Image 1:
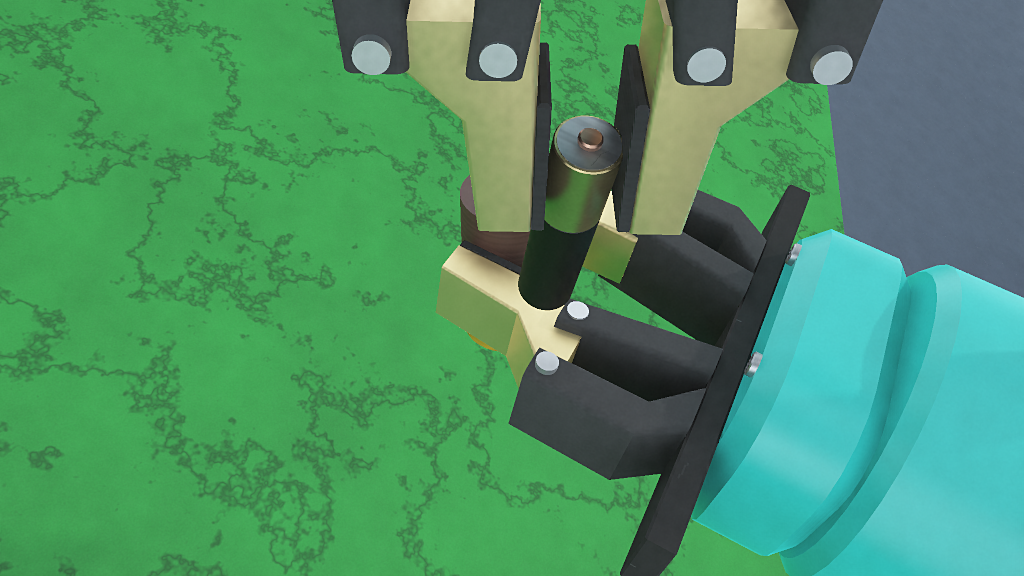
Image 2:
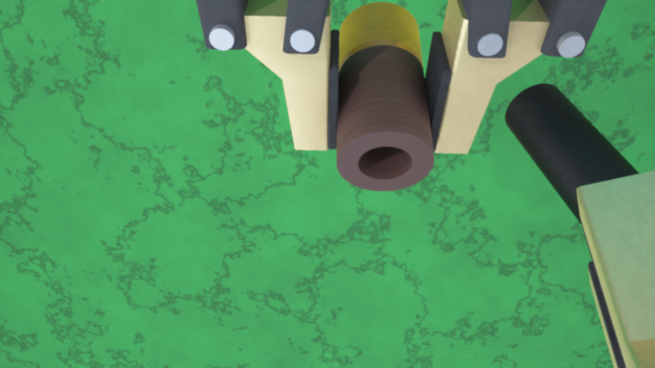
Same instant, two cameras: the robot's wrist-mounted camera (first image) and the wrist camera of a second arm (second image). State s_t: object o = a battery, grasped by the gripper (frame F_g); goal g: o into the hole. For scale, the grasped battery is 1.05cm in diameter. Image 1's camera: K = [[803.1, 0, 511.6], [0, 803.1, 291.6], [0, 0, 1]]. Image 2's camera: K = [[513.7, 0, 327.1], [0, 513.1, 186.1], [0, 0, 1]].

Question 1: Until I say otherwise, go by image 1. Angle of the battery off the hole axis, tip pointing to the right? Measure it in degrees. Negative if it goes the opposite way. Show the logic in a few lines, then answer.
Tip at (545, 286)
30 mm back along its center line: (572, 197)
If it were straight, that would be at (554, 159)
The difference has a component of 18.5 px to the right
At about 6.23 px/mm, that's 18.5 / 6.23 = 3.0 mm
Its tail end leans asin(3.0 / 30) = 6° that way, so its tip points to the left
Final answer: -6
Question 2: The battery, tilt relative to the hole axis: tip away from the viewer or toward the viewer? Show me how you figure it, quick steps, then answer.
If it were straight, the battery would be seen about 44° from end-on
It's seen about 29° from end-on
Its tail end leans 44 - 29 = 15° toward the viewer, so its tip points away from the viewer
Final answer: Away
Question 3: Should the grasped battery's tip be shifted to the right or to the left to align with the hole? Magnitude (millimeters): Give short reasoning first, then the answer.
Tip at (545, 286), hole at (507, 192)
Gap along the axis ≈ 2.2 mm
Pushed straight in, it lands at (544, 294)
Its miss has a component of 41.2 px to the right
Scale that way ≈ 4.86 px/mm
Offset = 41.2 / 4.86 = 8.5 mm
Final answer: 8.5 mm left
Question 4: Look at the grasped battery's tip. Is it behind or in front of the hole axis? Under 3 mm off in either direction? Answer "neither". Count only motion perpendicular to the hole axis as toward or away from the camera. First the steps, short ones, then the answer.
Image 1: tip at (545, 286), hole at (507, 192)
Image 2: tip at (532, 107), hole at (384, 163)
Let g be the gap along the axis, d the offset away from image 1's camera, and s the offset to the right in image 1
s ≈ 8.5 mm
In image 1 it looks -17.7 mm out along the axis: 0.78 g + 0.63 d - 0.02 s = -17.7
In image 2 it looks 26.7 mm across the axis (right is positive): -0.96 d - 0.29 s = 26.7
Solving: g = 2.1 mm, d = -30.4 mm
Final answer: In front
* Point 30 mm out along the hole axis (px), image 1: (510, 70)
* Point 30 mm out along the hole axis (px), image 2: (391, 294)
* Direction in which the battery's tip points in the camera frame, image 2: [-0.19, -0.67, 0.72]
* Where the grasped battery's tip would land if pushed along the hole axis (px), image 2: (529, 98)
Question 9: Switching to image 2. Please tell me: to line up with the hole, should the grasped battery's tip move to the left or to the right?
Left
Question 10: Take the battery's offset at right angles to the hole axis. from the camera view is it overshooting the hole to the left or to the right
to the right
